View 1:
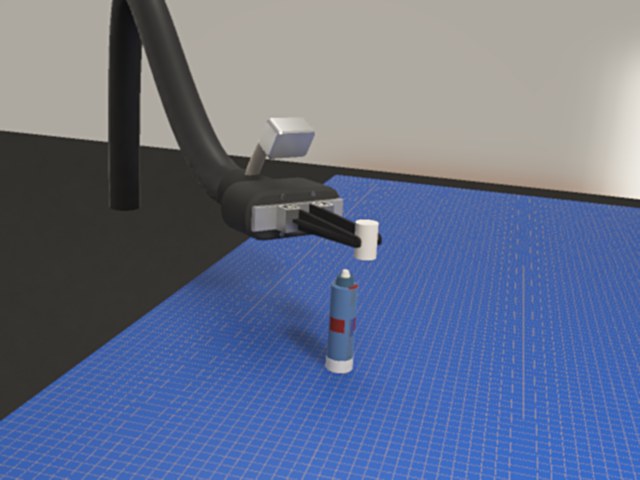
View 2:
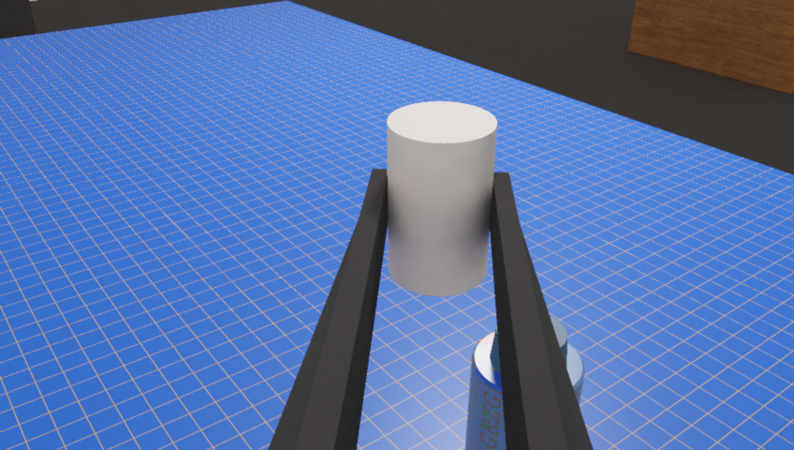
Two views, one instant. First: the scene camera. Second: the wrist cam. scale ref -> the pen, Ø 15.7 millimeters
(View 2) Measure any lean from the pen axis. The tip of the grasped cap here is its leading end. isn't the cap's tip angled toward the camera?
no

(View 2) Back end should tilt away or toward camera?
away

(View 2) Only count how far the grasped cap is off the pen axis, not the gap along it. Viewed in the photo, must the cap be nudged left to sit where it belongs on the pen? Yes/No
No

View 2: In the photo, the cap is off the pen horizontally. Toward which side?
The left side

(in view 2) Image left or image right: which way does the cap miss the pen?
Image left
